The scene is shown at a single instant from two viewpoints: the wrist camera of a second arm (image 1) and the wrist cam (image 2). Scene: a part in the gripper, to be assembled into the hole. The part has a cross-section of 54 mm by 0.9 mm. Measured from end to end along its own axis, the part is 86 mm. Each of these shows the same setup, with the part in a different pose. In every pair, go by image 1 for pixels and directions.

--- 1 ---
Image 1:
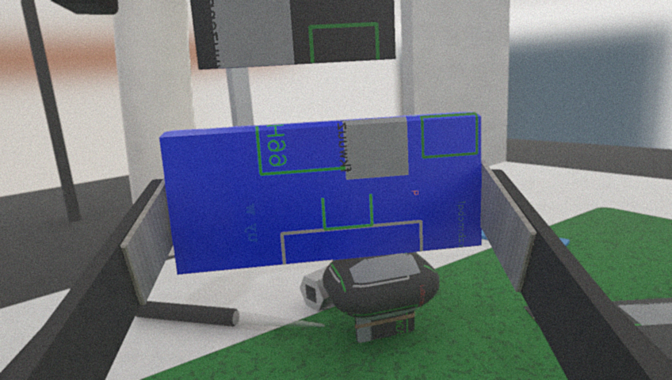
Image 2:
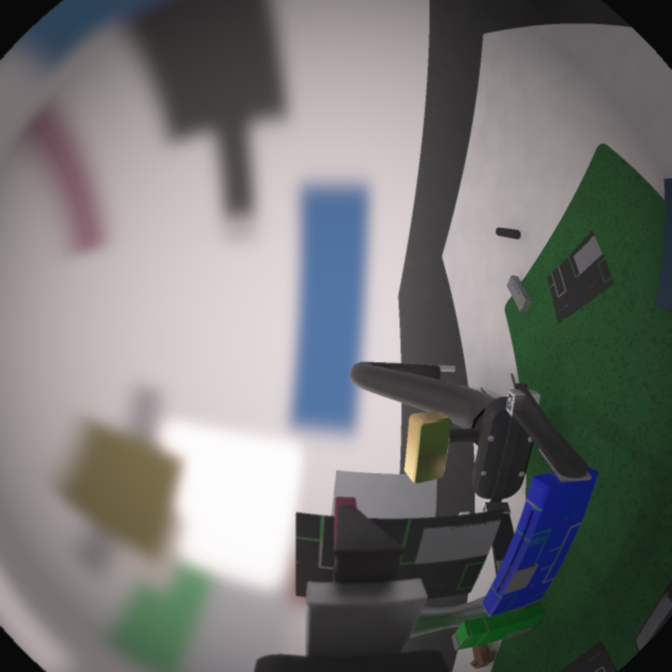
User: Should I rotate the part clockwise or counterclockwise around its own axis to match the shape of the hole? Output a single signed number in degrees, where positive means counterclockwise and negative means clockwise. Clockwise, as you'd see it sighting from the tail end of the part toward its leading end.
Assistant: 0

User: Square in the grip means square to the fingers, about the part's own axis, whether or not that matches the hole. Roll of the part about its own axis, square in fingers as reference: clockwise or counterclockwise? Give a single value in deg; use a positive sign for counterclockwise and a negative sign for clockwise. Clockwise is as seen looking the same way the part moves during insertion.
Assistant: 0

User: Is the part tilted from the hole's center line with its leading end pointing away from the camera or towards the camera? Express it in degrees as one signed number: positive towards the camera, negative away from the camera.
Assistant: -2

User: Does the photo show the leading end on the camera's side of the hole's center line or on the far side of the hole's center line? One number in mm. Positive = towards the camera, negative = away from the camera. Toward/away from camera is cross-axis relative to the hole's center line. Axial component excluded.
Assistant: +2.3

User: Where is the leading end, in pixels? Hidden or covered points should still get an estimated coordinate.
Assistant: (299, 64)

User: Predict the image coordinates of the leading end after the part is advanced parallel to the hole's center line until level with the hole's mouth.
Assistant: (303, 122)

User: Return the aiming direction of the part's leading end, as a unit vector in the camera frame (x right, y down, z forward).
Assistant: [0.06, 0.97, 0.22]

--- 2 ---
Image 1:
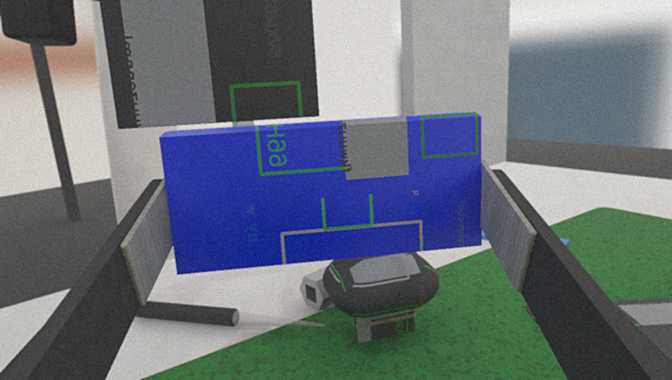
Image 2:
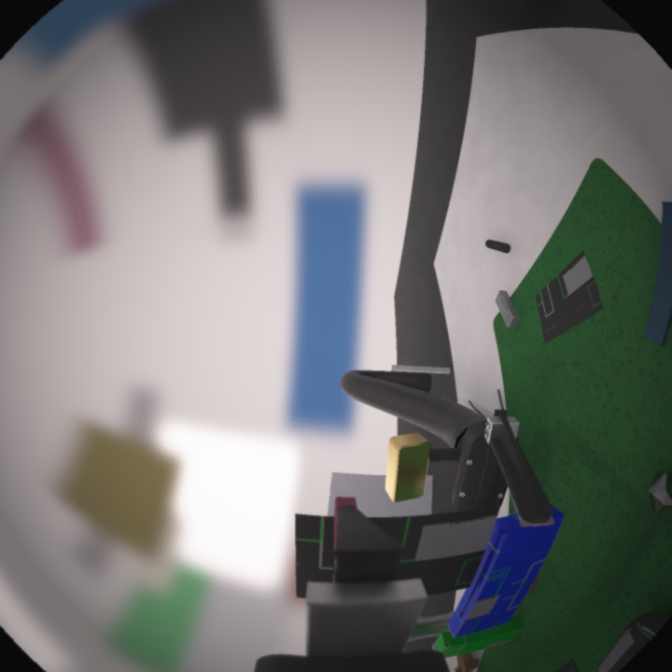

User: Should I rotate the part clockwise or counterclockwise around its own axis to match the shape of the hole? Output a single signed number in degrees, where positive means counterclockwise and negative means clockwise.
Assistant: 0

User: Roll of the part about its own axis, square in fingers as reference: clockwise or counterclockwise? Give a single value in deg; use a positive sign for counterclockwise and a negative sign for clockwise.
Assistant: 0

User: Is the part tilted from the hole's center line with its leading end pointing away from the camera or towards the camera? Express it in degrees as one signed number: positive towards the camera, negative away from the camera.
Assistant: 0

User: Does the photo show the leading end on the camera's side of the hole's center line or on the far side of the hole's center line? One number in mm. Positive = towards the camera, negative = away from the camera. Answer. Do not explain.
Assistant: +1.6

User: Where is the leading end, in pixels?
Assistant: (221, 122)

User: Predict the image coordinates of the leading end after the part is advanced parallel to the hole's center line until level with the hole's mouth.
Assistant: (221, 127)

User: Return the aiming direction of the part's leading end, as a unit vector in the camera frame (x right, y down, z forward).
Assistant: [0.06, 0.98, 0.18]
